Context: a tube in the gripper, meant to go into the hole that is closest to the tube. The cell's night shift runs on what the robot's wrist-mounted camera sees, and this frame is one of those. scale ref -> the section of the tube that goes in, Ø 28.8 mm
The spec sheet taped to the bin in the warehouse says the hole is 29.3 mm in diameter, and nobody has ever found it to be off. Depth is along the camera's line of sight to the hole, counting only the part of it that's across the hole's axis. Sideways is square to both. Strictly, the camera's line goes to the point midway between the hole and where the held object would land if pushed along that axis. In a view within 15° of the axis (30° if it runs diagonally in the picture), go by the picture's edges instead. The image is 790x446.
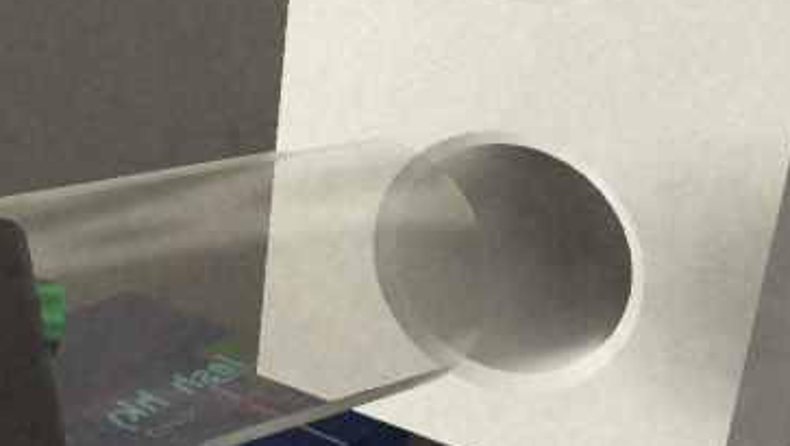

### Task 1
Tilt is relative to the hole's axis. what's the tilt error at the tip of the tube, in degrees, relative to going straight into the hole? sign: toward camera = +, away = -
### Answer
+6°
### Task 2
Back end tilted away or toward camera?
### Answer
away
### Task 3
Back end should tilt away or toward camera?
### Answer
toward
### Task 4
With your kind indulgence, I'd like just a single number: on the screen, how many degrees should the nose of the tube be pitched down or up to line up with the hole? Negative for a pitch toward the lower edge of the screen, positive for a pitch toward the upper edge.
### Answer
+8°
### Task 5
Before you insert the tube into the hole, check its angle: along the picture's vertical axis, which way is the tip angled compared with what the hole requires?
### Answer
Down
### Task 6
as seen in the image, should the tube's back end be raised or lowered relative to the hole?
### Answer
it should be lowered.
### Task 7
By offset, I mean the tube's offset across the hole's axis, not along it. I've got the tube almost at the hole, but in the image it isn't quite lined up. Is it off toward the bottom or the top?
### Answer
top
